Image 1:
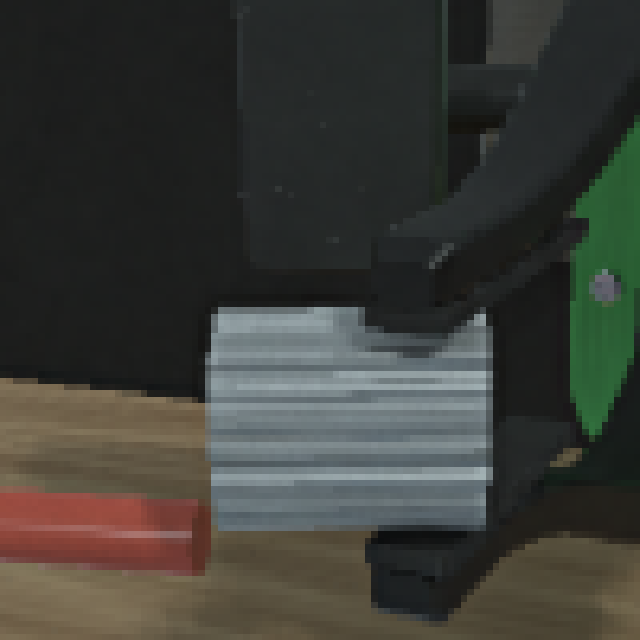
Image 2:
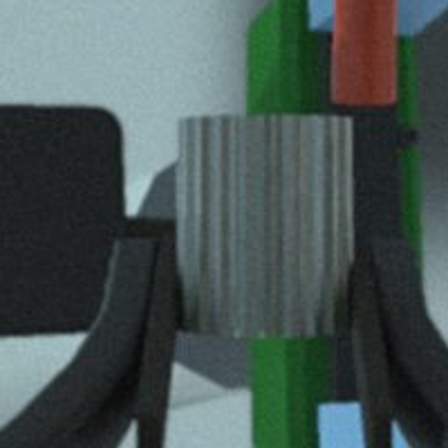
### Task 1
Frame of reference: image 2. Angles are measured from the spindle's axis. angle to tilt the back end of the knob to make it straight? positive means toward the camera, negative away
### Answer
-11°

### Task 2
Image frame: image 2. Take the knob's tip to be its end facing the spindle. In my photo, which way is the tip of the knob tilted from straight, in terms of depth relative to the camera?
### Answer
Away from the camera

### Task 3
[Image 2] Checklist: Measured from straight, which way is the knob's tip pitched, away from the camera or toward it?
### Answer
The tip is pitched 11° away from the camera.

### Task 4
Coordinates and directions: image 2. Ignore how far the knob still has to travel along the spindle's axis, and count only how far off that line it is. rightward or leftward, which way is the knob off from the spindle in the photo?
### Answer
leftward

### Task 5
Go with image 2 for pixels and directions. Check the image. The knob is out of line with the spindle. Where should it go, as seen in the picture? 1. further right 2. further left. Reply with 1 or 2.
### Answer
1

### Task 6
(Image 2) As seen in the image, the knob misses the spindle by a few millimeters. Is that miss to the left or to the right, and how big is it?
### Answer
To the left, 11.5 mm
